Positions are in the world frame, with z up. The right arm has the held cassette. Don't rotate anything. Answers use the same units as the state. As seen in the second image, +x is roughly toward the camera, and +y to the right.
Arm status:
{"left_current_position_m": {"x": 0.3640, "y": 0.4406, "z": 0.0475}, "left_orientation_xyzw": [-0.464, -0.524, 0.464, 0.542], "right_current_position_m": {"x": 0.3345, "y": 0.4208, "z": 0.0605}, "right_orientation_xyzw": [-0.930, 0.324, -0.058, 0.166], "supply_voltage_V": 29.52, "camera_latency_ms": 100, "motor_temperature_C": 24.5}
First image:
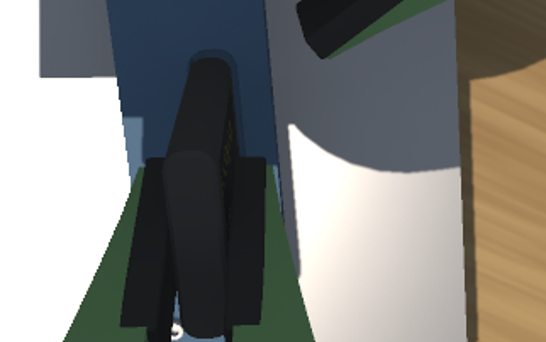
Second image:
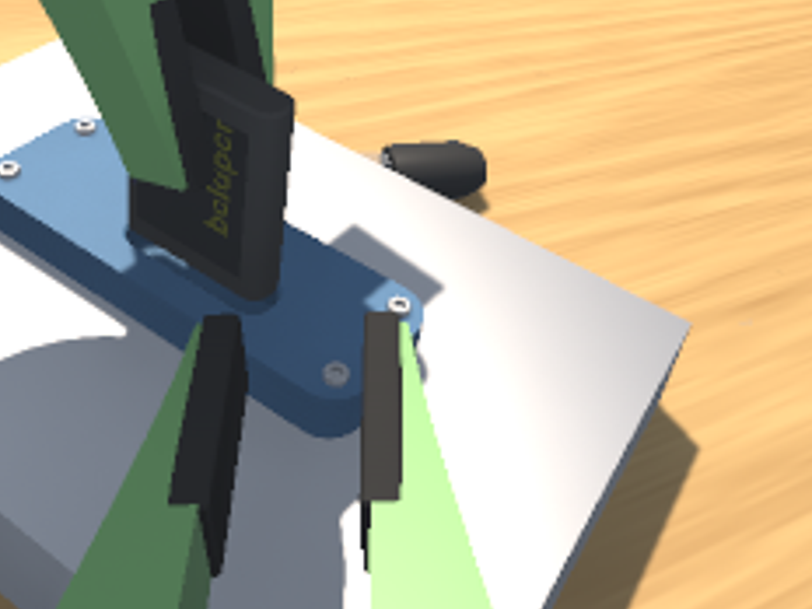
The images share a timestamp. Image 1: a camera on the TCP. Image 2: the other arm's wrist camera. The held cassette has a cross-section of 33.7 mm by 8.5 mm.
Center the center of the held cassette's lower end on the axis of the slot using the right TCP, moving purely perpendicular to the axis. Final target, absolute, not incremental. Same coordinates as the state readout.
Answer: {"x": 0.3347, "y": 0.4207, "z": 0.0605}
